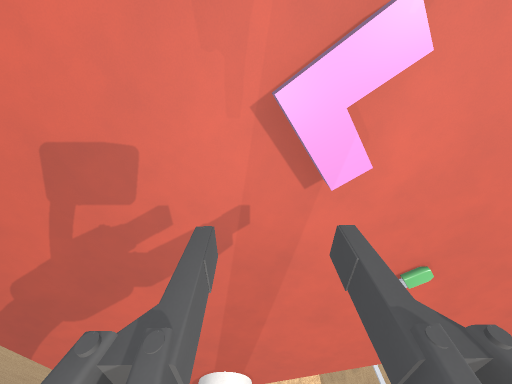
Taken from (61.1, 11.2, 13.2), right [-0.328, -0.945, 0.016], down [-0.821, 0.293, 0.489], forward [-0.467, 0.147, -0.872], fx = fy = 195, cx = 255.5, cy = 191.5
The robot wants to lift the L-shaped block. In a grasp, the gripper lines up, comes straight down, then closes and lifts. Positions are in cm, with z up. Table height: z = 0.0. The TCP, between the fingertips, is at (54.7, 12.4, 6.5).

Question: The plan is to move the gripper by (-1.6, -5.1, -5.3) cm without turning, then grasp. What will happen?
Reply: It slips out as the fingers close.
